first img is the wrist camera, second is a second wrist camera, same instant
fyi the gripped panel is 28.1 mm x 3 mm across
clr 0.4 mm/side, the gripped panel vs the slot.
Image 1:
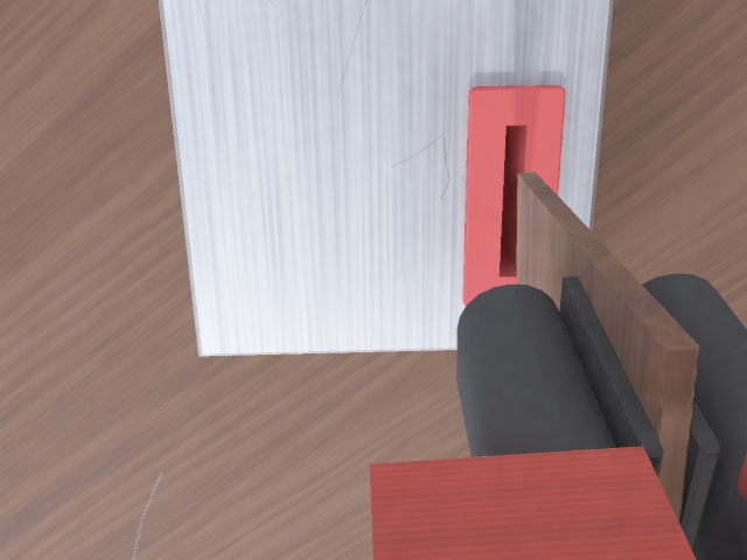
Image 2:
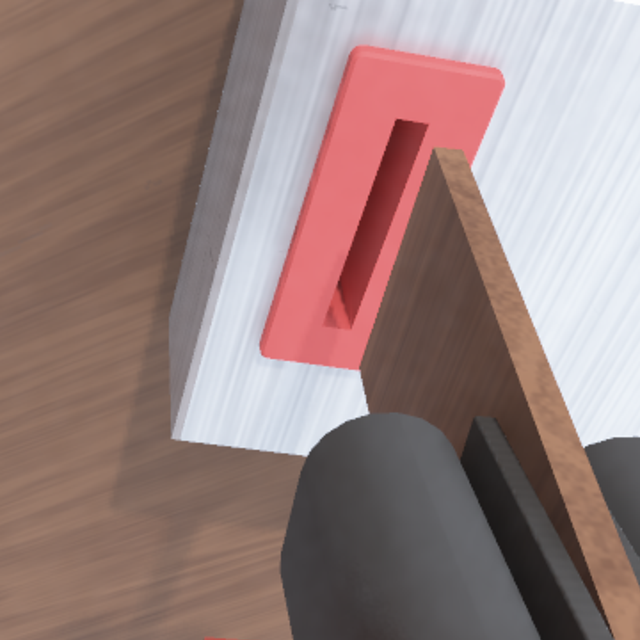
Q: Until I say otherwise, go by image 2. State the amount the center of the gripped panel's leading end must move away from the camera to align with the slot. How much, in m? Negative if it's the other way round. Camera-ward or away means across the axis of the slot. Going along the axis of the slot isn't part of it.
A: 0.004

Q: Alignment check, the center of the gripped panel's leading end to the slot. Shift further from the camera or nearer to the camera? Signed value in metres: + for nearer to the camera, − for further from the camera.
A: -0.004

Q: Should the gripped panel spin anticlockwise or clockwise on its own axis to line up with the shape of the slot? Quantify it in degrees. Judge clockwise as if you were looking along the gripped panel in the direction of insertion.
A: clockwise, 2.4°
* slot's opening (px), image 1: (512, 204)
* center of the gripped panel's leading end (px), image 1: (525, 253)
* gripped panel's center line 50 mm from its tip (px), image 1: (620, 407)
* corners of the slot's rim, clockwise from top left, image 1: (506, 125), (527, 125), (518, 276), (499, 277)
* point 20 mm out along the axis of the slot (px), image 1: (536, 237)
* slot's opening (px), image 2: (371, 232)
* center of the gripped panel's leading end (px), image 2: (406, 265)
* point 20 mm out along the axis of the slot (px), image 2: (399, 341)
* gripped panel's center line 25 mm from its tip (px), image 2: (454, 430)
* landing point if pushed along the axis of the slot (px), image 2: (387, 196)
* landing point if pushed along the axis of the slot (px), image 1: (510, 229)
